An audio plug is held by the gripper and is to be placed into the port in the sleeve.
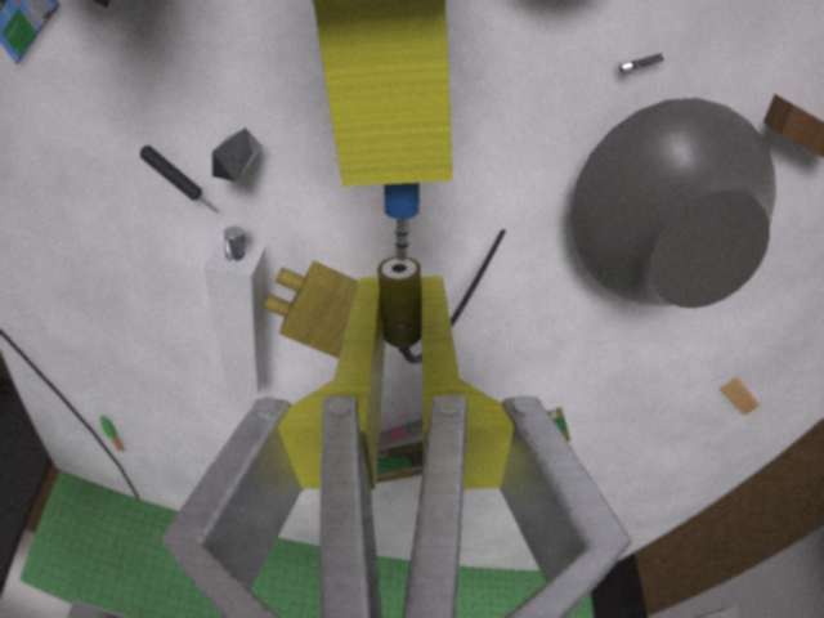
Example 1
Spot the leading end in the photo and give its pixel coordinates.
[401, 258]
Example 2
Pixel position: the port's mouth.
[399, 268]
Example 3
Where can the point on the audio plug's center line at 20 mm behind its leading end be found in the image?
[401, 188]
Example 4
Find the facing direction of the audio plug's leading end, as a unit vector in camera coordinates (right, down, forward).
[-0.02, 0.75, 0.66]
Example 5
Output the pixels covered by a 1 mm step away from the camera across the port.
2.3
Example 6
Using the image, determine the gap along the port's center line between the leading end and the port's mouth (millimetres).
1.7 mm
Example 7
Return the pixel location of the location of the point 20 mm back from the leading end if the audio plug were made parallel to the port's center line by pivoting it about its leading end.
[398, 189]
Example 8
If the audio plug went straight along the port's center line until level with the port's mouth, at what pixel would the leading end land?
[402, 263]
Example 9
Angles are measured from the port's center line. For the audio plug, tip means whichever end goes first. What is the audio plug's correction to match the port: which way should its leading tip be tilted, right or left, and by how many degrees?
Right, 2 degrees
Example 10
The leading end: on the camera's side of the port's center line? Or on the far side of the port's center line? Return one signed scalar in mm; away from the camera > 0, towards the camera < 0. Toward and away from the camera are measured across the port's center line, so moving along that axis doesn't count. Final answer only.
2.1
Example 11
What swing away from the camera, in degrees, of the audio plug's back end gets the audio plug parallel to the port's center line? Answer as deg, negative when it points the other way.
0
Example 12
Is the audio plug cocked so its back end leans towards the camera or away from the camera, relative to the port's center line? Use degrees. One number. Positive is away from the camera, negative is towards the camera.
0
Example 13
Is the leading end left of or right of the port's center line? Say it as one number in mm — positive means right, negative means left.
0.9
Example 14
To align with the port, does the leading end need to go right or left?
left
